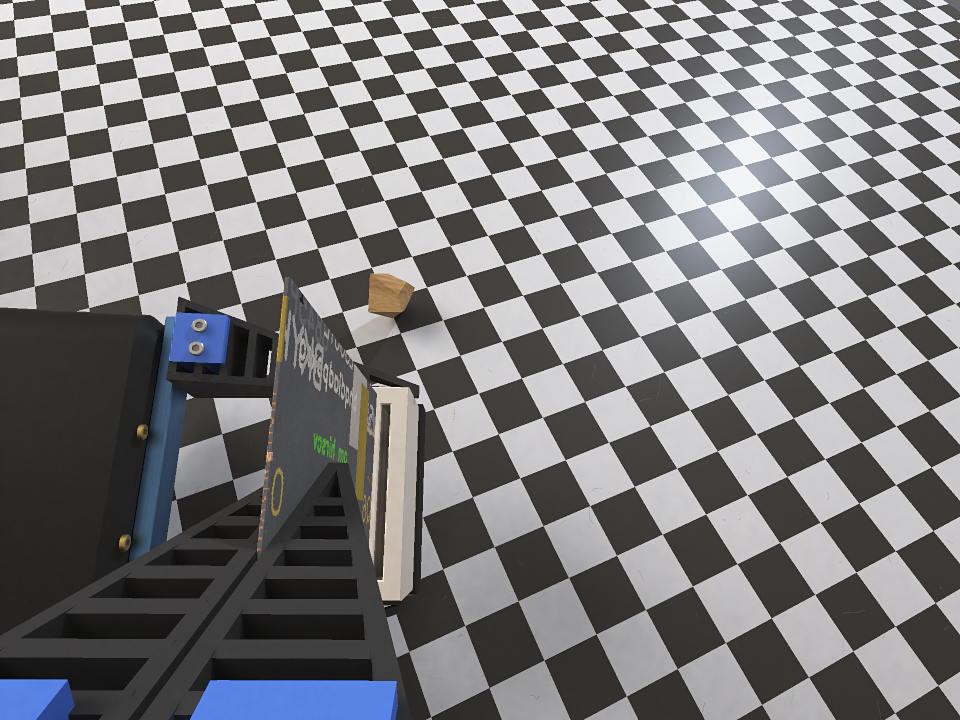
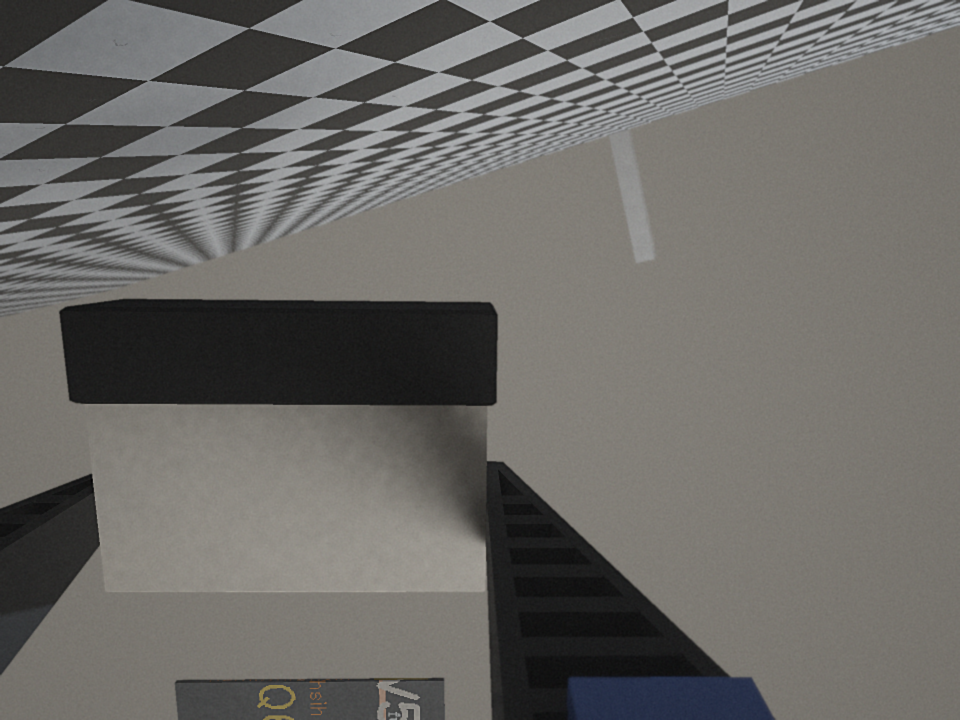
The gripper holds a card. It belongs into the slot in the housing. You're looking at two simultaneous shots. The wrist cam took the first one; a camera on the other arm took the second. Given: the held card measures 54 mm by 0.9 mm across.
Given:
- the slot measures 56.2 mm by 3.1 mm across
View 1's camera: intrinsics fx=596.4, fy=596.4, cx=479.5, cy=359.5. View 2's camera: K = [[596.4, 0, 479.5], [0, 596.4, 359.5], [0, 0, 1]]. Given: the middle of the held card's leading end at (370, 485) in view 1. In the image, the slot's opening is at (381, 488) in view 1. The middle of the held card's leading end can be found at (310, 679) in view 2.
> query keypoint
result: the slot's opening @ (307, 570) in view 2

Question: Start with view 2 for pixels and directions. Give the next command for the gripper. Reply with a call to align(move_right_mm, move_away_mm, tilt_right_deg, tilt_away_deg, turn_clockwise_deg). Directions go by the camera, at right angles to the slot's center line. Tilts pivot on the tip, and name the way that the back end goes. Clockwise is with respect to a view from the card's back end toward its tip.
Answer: align(0.3, -0.6, 0, 0, 0)
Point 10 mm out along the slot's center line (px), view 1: (376, 486)
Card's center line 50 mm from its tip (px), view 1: (328, 468)
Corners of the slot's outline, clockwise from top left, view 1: (381, 404), (390, 404), (382, 580), (372, 580)
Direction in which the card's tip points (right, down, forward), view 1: [0.00, 0.27, 0.96]
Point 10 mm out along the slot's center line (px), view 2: (309, 617)
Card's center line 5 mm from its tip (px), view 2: (311, 701)
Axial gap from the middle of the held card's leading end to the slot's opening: 24.1 mm
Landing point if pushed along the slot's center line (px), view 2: (305, 569)
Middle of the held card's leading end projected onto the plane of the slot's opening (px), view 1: (383, 490)
